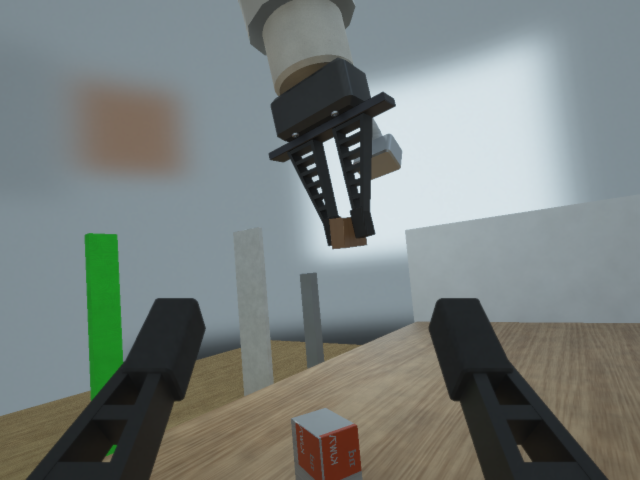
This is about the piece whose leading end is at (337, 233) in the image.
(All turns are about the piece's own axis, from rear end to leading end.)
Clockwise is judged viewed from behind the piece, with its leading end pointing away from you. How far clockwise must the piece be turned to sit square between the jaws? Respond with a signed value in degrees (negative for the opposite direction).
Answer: 9

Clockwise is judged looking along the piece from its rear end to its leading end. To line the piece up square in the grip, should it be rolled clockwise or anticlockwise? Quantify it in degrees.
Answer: Clockwise, 9°
